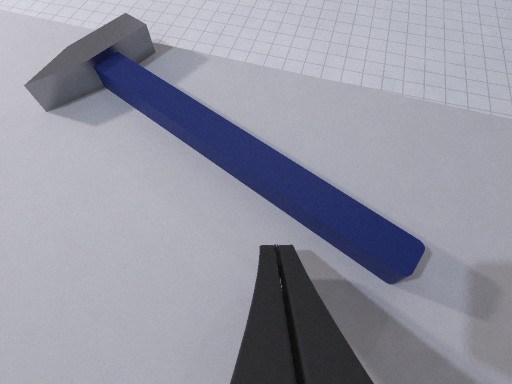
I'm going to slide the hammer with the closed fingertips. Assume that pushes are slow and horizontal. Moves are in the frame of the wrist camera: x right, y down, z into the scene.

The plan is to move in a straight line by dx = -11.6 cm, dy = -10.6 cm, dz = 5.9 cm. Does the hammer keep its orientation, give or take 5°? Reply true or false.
true

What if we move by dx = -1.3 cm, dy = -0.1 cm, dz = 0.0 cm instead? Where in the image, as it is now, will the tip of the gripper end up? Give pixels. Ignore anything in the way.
[248, 248]
